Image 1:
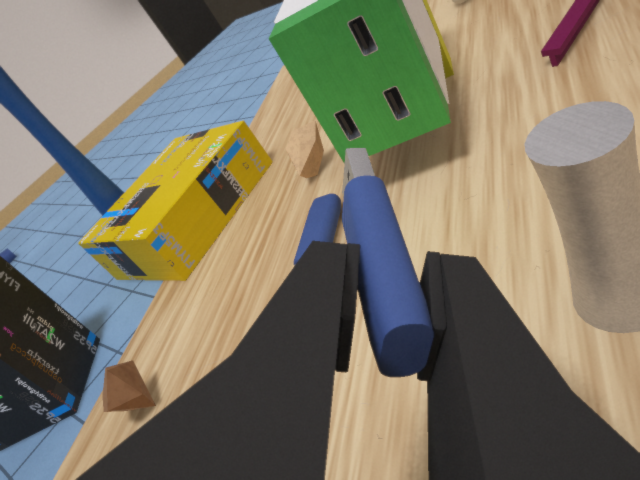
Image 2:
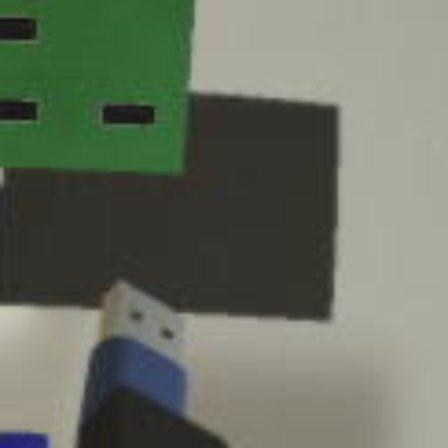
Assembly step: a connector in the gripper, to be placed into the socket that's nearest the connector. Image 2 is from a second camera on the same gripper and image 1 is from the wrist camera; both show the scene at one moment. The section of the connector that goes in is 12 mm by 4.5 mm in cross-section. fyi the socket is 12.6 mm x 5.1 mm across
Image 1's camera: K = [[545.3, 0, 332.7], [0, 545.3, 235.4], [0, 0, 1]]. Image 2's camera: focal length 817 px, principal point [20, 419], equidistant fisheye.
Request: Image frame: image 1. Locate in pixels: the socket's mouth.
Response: [362, 36]
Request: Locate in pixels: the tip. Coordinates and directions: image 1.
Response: [353, 170]
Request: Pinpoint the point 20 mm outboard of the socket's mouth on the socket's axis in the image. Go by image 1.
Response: [360, 60]
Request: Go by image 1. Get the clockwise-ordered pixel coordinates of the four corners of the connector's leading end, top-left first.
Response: [345, 147], [366, 147], [361, 192], [341, 193]
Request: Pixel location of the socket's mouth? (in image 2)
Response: [128, 114]
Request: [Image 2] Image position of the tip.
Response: [144, 306]
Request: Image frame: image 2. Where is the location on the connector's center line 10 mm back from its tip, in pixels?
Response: [139, 355]
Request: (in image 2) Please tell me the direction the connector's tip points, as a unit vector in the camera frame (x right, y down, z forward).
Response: [0.17, -0.77, 0.61]
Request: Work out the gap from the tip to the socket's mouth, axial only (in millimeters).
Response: 83 mm
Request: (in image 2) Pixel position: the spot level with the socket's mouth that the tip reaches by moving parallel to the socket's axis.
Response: [128, 120]
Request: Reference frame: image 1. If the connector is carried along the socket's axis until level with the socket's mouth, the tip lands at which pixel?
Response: [367, 33]
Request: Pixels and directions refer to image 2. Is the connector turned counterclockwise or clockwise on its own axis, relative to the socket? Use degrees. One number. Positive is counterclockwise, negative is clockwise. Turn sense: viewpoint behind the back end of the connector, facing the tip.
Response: -32
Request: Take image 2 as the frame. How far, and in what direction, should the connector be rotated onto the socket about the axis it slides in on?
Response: 32 degrees counterclockwise
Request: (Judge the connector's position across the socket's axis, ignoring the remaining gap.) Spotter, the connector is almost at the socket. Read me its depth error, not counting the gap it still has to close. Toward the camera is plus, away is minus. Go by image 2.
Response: -2 mm
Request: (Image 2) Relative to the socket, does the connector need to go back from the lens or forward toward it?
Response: Forward toward the lens, 2 mm.
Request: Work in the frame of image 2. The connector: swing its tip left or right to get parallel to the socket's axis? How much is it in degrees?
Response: left, 7°
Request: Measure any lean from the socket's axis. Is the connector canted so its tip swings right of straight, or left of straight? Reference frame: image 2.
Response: Right
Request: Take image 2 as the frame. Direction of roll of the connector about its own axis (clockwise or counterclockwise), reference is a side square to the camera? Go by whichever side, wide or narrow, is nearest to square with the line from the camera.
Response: clockwise
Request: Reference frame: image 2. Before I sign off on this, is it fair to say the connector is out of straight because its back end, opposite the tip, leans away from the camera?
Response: Yes
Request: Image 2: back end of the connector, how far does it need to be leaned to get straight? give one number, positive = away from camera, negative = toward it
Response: -10°
